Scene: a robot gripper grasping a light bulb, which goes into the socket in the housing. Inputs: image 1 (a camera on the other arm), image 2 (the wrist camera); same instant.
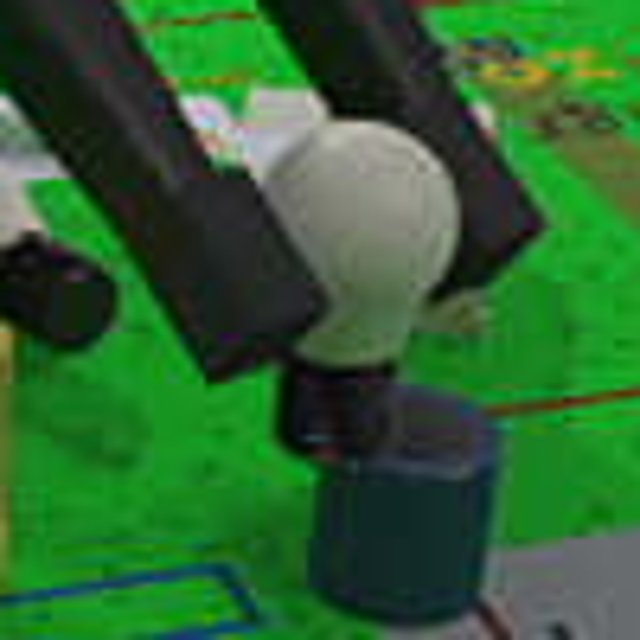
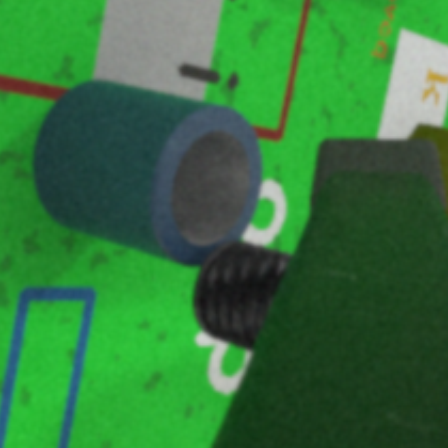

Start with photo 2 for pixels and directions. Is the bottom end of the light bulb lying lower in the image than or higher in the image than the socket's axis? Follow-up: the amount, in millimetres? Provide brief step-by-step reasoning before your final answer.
Leading end at (225,288), socket at (212,188)
Gap along the axis ≈ 2.2 mm
Pushed straight in, it lands at (211,284)
Its miss has a component of 92.0 px toward the bottom of the picture
Scale that way ≈ 8.8 px/mm
Offset = 92.0 / 8.8 = 10.5 mm
So: 10.5 mm lower
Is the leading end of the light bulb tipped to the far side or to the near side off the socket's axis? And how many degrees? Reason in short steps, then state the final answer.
Leading end at (225,288)
10 mm back along its center line: (292,309)
If it were straight, that would be at (294,311)
The difference has a component of 1.9 px to the near side
At about 5.17 px/mm, that's 1.9 / 5.17 = 0.4 mm
Its back end leans asin(0.4 / 10) = 2° that way, so its leading end points to the far side
So: 2° to the far side
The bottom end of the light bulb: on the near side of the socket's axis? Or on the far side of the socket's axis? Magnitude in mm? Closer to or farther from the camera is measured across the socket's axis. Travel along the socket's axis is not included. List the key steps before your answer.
Photo 2: leading end at (225,288), socket at (212,188)
Photo 1: leading end at (328,440), socket at (412,427)
Let g be the gap along the axis, d the offset away from photo 2's camera, and s the offset downward in photo 2
s ≈ 10.5 mm
In photo 2 it looks 4.4 mm out along the axis: 0.77 g + 0.64 d - 0.03 s = 4.4
In photo 1 it looks -2.4 mm out along the axis: 0.85 g - 0.49 d - 0.18 s = -2.4
Solving: g = 2.2 mm, d = 4.8 mm
So: 4.8 mm to the far side
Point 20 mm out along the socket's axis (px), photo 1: (434,258)
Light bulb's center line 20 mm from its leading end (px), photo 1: (349,264)
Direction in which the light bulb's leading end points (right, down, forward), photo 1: [0.00, 0.89, 0.46]
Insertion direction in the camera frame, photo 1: [0.02, 0.87, 0.50]
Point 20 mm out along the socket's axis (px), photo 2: (357,227)
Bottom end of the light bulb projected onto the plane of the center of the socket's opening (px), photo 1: (326,458)
